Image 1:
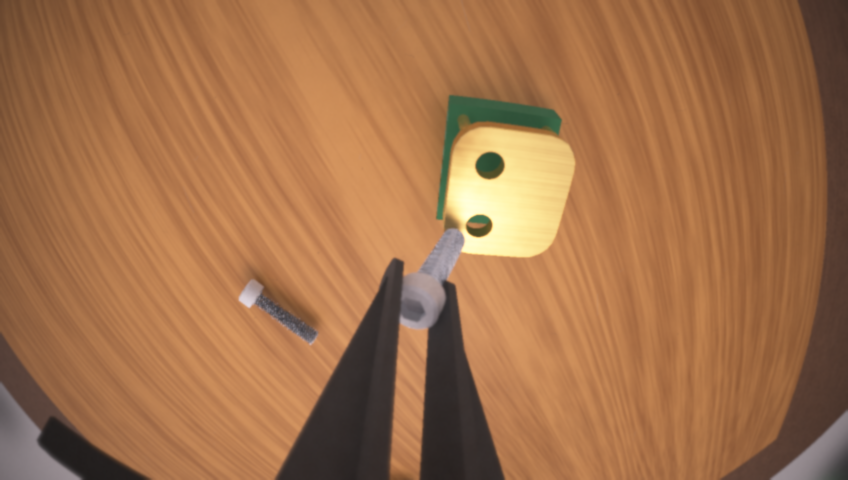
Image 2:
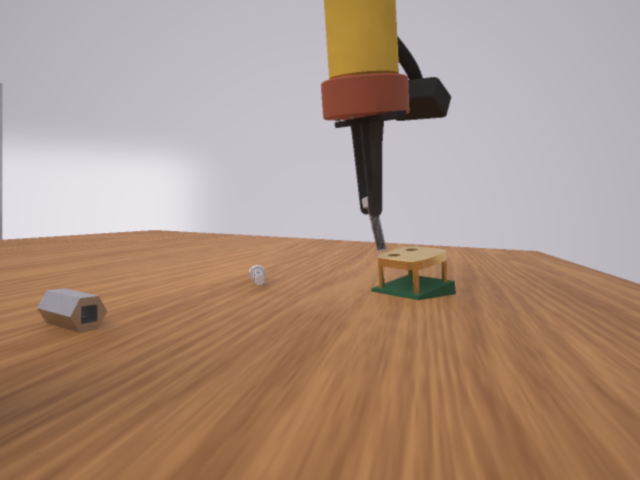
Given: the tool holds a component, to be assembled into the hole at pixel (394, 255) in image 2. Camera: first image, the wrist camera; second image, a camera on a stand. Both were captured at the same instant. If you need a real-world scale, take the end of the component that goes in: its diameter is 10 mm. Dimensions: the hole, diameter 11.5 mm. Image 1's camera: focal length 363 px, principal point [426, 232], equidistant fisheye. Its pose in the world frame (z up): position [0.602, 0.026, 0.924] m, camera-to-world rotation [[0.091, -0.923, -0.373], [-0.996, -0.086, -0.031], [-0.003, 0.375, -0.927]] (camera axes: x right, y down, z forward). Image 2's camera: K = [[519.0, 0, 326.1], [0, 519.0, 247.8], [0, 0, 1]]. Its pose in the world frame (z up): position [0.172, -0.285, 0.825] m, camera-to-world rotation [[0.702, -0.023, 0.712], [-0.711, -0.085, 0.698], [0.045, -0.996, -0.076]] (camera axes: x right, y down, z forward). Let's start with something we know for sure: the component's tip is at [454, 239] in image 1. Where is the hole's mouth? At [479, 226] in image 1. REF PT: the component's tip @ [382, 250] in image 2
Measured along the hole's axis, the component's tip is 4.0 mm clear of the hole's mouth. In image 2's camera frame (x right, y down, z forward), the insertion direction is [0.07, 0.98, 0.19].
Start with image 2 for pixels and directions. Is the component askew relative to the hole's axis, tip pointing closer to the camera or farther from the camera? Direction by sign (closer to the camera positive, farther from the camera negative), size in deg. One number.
16

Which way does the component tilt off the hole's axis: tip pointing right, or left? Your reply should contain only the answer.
right

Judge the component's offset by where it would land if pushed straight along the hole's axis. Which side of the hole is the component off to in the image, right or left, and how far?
Left, 10.8 mm

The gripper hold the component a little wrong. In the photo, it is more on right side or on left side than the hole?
Left side

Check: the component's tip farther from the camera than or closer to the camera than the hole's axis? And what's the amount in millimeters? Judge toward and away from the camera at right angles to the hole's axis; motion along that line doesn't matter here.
farther, 2.4 mm
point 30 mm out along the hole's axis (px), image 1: [488, 270]
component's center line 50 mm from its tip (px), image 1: [412, 308]
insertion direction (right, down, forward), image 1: [0.02, -0.52, 0.85]
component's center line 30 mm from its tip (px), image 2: [374, 219]
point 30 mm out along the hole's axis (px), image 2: [392, 222]
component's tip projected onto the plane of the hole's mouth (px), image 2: [382, 255]
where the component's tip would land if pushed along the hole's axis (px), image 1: [453, 234]

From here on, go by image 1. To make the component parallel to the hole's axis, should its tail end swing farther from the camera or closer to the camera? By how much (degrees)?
farther, 11°

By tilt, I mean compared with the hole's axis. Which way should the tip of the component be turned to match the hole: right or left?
Left
